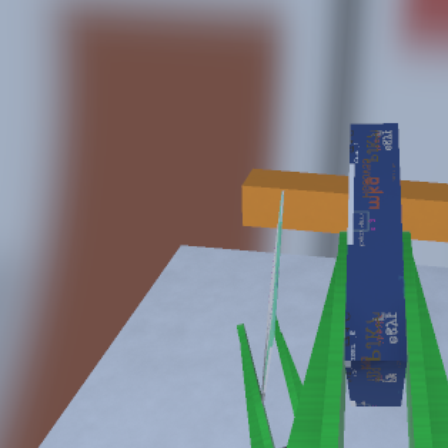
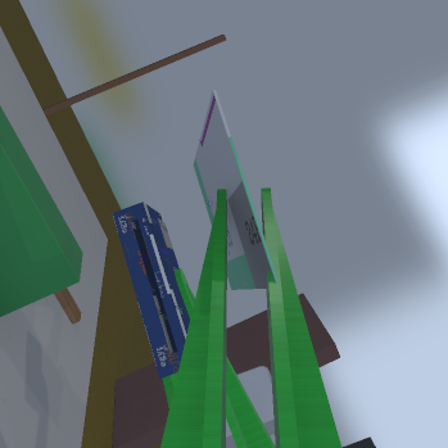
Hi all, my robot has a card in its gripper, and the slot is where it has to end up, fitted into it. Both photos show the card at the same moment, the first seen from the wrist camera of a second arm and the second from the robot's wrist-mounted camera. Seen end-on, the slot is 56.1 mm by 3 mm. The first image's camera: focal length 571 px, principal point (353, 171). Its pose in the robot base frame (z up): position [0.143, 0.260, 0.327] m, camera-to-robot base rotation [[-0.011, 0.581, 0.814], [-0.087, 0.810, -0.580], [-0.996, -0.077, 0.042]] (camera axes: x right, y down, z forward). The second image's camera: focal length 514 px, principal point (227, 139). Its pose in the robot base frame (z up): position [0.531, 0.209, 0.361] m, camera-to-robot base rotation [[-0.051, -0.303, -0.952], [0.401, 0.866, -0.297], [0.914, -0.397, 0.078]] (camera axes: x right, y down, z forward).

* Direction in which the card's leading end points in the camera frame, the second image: [-0.12, 0.28, 0.95]
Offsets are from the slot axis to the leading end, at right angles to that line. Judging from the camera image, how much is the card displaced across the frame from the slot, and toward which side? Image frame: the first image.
27.8 mm toward the left
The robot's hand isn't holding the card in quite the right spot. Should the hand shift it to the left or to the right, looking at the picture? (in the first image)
It should shift it to the right.
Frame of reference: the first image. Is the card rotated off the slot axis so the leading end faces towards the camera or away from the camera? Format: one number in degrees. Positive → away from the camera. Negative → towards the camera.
1.9
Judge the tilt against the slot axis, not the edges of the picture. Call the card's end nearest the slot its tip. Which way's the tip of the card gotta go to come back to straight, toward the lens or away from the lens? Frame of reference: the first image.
Toward
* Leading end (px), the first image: (278, 254)
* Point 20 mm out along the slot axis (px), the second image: (141, 282)
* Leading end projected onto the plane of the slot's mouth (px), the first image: (277, 251)
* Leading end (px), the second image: (212, 225)
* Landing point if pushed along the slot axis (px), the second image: (213, 226)
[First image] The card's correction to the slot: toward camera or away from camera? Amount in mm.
Toward camera, 19.7 mm.
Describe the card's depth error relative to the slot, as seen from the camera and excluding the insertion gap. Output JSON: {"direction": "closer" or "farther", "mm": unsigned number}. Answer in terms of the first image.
{"direction": "farther", "mm": 19.7}
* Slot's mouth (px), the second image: (153, 283)
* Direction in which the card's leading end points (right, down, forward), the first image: [0.17, -0.63, -0.76]
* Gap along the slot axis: 2.2 mm
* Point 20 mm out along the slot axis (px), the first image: (371, 313)
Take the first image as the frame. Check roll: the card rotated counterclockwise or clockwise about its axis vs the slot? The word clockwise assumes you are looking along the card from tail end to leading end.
Clockwise
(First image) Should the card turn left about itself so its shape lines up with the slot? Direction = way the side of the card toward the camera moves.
Yes
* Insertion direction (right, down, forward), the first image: [-0.03, -0.58, -0.81]
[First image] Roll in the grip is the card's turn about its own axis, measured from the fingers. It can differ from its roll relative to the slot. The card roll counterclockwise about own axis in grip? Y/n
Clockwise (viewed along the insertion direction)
Yes
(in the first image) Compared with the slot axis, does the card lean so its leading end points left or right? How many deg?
12.2° right
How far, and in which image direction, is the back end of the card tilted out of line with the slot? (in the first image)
12.2° to the left
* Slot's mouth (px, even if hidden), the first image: (371, 289)
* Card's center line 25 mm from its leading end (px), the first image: (274, 289)
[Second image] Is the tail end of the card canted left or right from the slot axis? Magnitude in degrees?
12.3° right
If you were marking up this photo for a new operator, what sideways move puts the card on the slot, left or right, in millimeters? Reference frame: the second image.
Left, 24.7 mm
